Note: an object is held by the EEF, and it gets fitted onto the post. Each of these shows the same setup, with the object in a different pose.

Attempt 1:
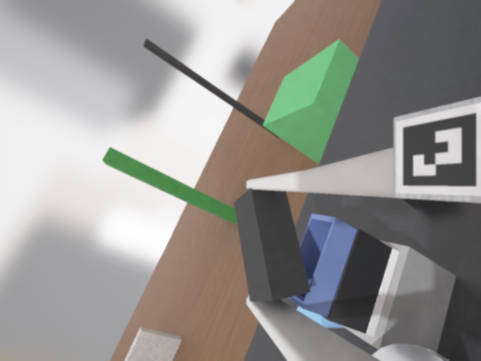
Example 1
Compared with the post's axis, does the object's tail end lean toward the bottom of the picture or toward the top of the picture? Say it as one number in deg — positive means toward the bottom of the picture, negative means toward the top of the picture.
26

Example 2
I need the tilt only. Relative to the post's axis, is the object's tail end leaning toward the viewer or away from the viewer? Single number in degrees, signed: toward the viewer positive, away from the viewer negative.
2

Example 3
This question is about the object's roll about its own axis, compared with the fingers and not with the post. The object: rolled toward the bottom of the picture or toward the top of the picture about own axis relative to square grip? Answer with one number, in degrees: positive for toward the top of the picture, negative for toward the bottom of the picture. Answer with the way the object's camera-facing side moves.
23

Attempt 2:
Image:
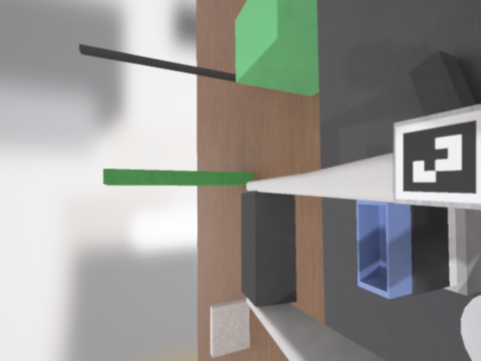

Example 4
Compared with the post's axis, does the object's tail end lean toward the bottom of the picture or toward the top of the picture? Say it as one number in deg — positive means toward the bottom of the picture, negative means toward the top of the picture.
-3

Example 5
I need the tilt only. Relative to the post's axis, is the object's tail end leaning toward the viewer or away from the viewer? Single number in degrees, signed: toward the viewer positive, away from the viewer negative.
-6

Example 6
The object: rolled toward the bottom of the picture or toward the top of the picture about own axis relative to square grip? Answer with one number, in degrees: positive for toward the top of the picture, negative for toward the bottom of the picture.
5

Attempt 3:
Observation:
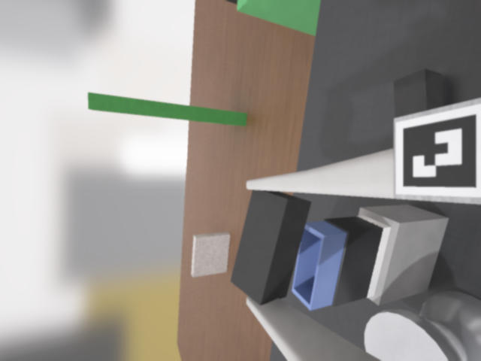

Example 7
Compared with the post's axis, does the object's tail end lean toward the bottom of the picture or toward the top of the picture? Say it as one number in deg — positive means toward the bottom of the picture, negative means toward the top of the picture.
0

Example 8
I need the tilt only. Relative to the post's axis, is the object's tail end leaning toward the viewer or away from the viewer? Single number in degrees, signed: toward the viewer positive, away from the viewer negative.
20

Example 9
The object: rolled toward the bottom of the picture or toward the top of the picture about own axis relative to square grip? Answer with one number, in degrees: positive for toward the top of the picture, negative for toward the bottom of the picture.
-13
